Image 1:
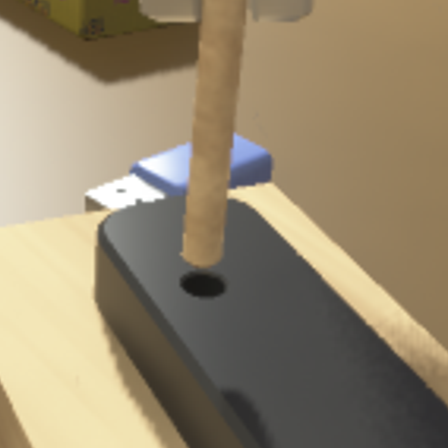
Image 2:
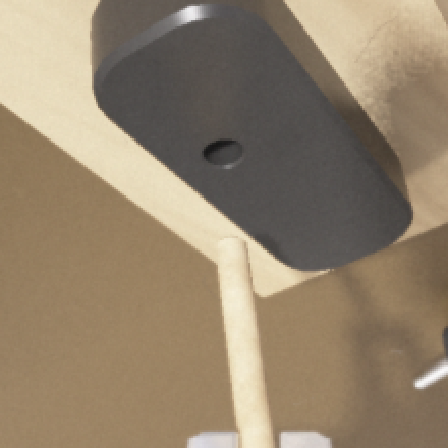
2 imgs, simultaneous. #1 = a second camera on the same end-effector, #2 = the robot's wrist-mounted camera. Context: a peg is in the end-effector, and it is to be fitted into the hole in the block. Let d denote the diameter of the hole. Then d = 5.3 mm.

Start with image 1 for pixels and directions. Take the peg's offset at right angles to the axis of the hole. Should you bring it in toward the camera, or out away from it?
Out away from it
